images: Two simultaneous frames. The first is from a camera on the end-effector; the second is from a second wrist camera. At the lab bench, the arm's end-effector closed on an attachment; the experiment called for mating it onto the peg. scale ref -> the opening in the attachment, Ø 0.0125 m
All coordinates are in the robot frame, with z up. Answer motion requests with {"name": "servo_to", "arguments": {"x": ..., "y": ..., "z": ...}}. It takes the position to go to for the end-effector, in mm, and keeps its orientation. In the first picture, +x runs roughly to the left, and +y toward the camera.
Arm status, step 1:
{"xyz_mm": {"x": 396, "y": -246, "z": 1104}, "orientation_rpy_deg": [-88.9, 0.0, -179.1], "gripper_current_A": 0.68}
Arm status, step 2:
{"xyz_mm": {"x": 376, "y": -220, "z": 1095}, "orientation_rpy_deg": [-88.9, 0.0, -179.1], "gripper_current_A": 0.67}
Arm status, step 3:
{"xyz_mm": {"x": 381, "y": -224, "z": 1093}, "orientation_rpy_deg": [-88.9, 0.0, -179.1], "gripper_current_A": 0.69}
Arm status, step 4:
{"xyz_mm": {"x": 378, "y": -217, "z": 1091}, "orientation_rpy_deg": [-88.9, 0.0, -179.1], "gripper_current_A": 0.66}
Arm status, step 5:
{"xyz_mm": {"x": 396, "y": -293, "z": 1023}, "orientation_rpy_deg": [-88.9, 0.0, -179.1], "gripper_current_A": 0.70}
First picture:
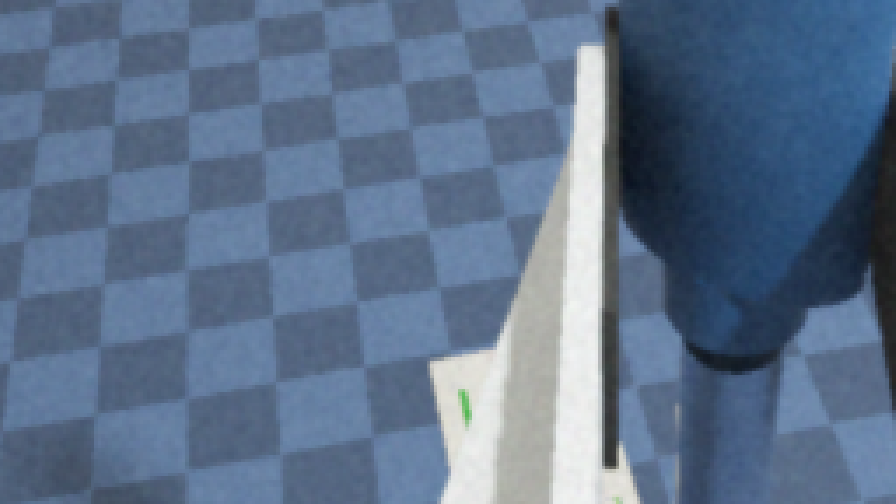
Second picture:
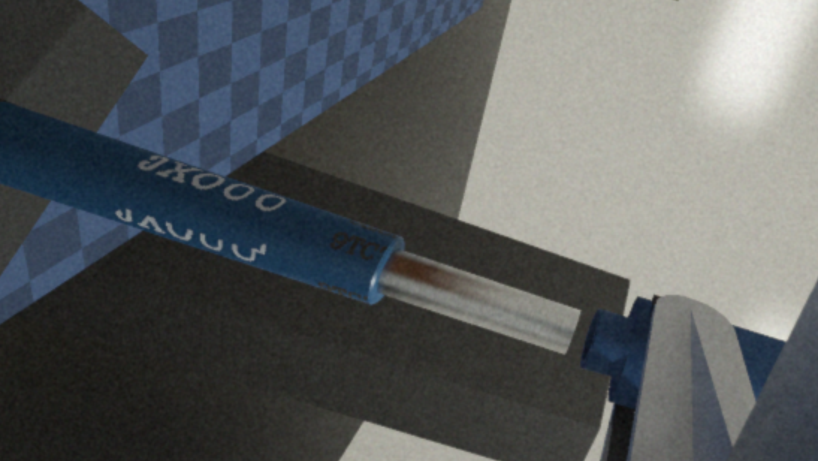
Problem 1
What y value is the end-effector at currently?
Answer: -293
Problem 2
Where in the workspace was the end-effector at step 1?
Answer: {"x": 396, "y": -246, "z": 1104}
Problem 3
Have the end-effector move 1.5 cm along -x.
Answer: {"name": "servo_to", "arguments": {"x": 381, "y": -293, "z": 1023}}
